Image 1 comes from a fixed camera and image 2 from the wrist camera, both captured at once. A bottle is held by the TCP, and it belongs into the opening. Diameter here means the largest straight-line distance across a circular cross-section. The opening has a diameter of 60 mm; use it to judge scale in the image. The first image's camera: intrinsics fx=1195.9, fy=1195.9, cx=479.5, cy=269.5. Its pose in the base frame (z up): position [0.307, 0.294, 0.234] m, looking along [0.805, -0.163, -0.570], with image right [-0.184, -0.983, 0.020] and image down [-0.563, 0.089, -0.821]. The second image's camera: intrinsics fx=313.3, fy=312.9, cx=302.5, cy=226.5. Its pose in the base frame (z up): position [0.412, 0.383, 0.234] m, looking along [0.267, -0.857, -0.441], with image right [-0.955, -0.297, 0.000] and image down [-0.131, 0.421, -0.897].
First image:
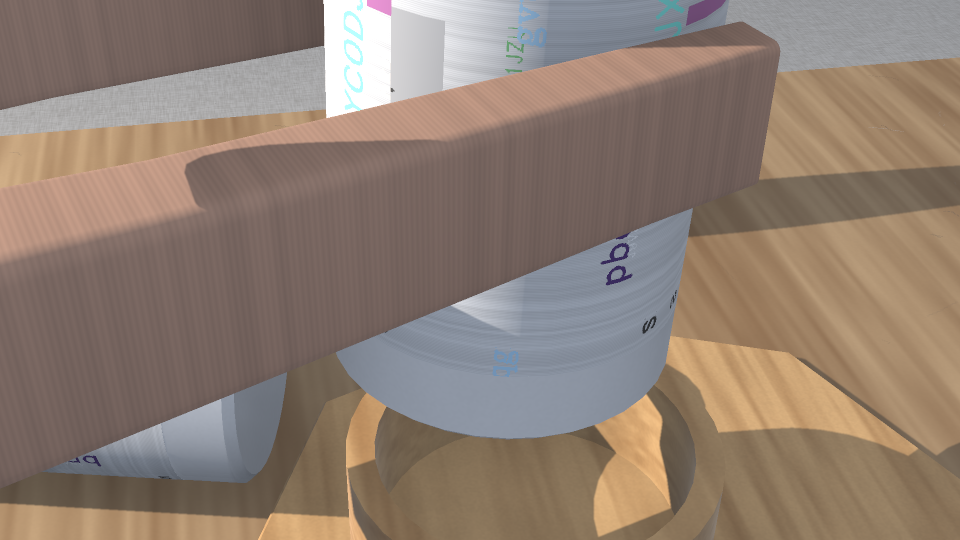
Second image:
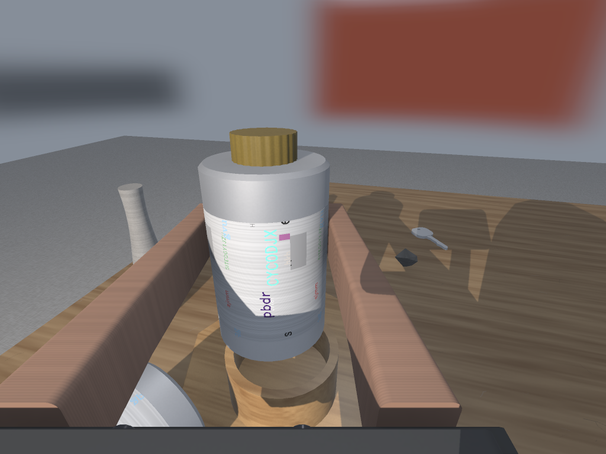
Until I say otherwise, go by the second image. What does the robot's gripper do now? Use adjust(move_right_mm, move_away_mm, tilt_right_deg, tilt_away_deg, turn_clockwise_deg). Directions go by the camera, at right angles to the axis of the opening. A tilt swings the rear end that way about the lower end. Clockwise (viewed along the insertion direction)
adjust(4.7, 5.8, 0, -2, 0)
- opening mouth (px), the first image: (534, 442)
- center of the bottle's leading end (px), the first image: (499, 334)
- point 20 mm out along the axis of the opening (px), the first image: (540, 359)
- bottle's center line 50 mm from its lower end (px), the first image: (518, 72)
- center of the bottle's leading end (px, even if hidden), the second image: (273, 323)
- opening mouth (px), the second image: (282, 346)
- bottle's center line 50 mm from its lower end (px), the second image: (269, 246)
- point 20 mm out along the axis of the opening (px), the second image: (281, 322)
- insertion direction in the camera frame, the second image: [0.00, 0.90, 0.44]
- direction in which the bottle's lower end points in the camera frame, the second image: [0.00, 0.91, 0.41]
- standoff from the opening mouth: 25.0 mm
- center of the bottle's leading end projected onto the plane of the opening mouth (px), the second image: (274, 354)
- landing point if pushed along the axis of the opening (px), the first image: (495, 439)
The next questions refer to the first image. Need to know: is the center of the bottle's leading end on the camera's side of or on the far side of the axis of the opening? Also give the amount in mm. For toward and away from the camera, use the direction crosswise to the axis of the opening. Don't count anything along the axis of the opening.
far side, 0.2 mm
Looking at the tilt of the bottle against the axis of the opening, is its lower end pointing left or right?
left
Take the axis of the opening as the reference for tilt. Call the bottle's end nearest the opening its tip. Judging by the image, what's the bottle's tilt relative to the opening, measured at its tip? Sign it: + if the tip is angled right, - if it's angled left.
-2°
